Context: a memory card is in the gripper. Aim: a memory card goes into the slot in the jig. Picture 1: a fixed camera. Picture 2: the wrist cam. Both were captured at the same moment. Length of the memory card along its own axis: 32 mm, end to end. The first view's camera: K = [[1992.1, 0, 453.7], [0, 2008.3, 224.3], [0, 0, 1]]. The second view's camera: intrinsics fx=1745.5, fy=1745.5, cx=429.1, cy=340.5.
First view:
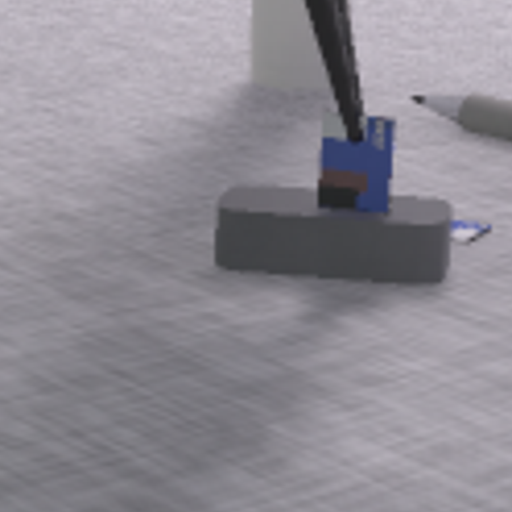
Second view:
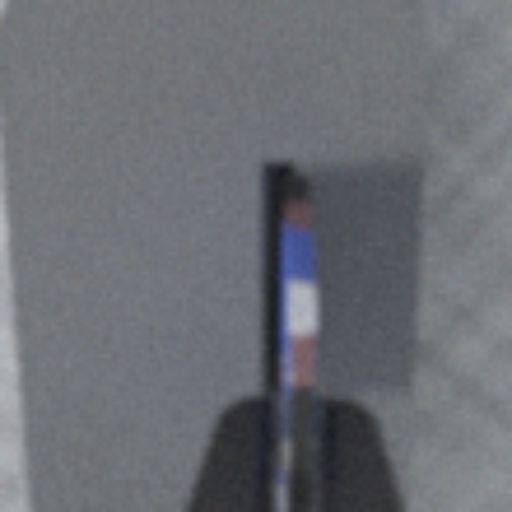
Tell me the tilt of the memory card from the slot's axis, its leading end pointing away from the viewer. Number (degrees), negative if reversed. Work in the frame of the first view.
1

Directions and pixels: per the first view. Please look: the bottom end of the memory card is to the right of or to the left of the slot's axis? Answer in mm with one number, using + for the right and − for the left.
-0.6

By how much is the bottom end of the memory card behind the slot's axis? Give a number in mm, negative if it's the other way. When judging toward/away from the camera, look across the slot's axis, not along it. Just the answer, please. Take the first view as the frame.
-1.2

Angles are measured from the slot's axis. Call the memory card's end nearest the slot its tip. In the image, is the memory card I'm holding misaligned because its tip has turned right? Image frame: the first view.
No

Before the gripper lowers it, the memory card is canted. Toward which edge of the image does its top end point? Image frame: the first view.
Right
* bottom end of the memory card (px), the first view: [352, 208]
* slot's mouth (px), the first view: [354, 209]
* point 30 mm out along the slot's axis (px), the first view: [358, 121]
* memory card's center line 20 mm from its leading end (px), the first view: [357, 150]
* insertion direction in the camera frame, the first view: [-0.05, 0.97, 0.25]
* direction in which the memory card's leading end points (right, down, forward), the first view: [-0.09, 0.96, 0.27]
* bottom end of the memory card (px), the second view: [294, 292]
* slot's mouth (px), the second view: [280, 285]
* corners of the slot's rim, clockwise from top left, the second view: [267, 165], [294, 165], [293, 396], [267, 396]
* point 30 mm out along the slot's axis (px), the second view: [275, 458]
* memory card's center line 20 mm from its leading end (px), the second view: [296, 394]
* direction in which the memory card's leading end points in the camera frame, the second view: [-0.08, -0.45, 0.89]
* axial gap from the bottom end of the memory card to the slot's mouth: 0.6 mm
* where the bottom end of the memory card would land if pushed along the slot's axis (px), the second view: [294, 289]
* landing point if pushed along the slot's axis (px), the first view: [352, 210]

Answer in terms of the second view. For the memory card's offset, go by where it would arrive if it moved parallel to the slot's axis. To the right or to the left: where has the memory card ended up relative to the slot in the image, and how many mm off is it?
To the right, 1.3 mm

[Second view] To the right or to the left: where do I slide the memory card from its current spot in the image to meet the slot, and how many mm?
To the left, 1.3 mm

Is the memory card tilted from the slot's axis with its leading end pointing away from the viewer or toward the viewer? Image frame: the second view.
away

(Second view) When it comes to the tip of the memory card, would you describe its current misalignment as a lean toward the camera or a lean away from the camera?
Away
